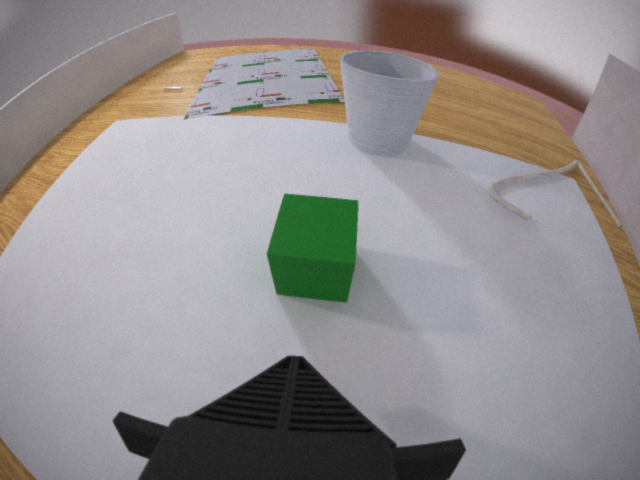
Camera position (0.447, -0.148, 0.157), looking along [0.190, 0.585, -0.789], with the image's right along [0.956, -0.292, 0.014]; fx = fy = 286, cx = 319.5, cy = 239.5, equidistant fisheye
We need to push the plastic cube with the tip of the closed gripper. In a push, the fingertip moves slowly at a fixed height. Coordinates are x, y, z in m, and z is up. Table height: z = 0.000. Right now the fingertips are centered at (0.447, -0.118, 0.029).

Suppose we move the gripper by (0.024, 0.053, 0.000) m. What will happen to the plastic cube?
It slides along with almost no turn.

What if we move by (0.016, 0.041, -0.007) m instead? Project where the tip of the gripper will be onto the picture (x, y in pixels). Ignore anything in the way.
(305, 286)

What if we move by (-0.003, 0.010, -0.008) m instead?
(285, 350)
